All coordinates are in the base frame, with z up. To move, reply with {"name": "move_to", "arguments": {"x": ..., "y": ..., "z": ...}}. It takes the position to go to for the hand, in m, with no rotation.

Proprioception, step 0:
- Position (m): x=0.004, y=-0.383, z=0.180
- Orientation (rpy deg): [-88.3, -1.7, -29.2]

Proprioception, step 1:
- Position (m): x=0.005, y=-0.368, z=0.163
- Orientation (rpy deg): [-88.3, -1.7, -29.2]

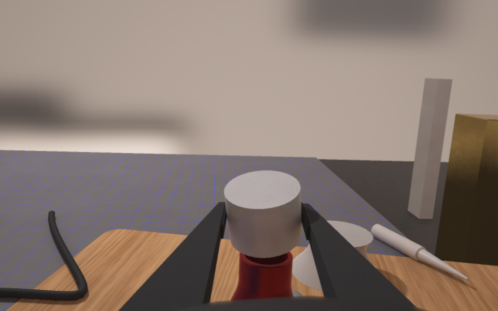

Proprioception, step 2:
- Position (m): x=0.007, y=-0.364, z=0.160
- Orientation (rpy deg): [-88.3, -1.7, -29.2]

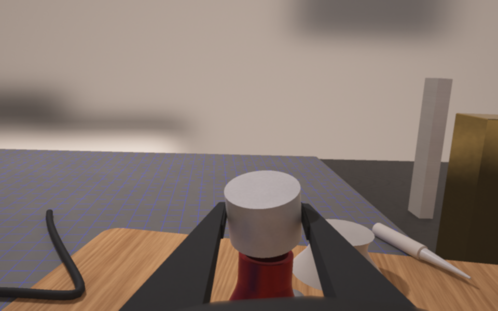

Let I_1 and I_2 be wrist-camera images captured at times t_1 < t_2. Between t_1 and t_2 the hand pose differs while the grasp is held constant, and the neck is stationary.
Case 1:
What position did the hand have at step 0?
x=0.004, y=-0.383, z=0.180
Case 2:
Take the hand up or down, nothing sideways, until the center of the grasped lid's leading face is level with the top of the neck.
{"name": "move_to", "arguments": {"x": 0.007, "y": -0.364, "z": 0.152}}
